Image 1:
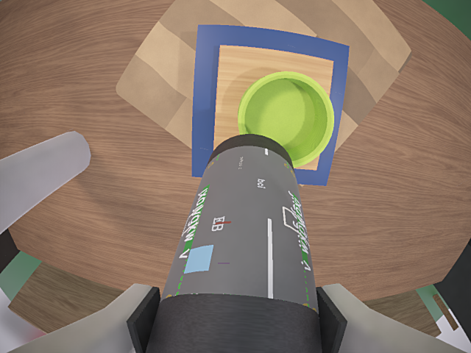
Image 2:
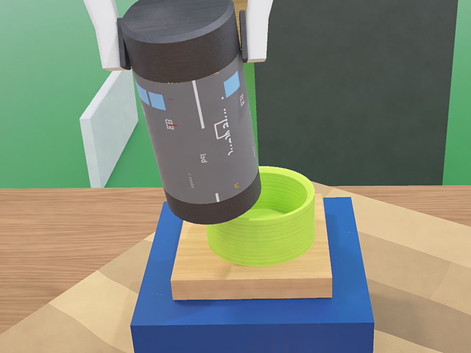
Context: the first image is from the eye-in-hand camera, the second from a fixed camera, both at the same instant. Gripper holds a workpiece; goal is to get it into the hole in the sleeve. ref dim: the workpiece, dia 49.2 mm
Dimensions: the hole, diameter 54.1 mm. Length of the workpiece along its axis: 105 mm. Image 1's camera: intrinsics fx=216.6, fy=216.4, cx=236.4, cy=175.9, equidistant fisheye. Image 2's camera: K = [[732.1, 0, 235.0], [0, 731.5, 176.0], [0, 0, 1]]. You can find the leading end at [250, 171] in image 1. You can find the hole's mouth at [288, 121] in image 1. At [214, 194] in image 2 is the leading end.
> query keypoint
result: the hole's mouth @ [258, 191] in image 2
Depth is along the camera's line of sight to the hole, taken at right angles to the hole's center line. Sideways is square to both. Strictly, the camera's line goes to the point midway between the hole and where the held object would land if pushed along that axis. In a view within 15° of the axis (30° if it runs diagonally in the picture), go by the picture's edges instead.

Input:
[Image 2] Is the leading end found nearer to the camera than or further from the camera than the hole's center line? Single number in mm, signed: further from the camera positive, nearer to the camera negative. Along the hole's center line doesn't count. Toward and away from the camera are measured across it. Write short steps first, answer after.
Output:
Image 2: leading end at [214, 194], hole at [258, 191]
Image 1: leading end at [250, 171], hole at [288, 121]
Let g be the gap along the axis, d the offset away from image 2's camera, and s the offset to the right in image 2
s ≈ -23.8 mm
In image 2 it looks -0.3 mm out along the axis: 0.88 g + 0.48 d + 0.02 s = -0.3
In image 1 it looks 35.6 mm across the axis (down is positive): -0.85 d - 0.53 s = 35.6
Solving: g = 15.0 mm, d = -27.0 mm
=> -27.0
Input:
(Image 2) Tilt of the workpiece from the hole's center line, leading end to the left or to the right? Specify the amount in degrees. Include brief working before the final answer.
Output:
Leading end at [214, 194]
50 mm back along its center line: [198, 115]
If it were straight, that would be at [207, 104]
The difference has a component of 9.2 px to the left
At about 2.09 px/mm, that's 9.2 / 2.09 = 4.4 mm
Its back end leans asin(4.4 / 50) = 5° that way, so its leading end points to the right
=> Right, 5°
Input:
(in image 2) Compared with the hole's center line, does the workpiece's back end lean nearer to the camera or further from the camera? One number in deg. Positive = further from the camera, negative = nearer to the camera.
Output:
-12
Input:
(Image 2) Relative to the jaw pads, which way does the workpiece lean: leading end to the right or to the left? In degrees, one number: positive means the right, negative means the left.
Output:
+5
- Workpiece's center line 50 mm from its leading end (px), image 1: [245, 241]
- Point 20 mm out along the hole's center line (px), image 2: [257, 159]
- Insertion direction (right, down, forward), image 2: [0.06, 0.88, 0.46]
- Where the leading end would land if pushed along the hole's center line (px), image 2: [216, 219]
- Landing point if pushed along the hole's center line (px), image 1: [249, 162]
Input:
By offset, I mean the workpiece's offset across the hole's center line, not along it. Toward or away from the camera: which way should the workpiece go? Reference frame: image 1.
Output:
Toward the camera
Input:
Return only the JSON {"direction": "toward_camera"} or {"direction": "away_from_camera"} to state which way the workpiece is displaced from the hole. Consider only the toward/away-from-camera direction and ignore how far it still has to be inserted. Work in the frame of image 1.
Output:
{"direction": "away_from_camera"}
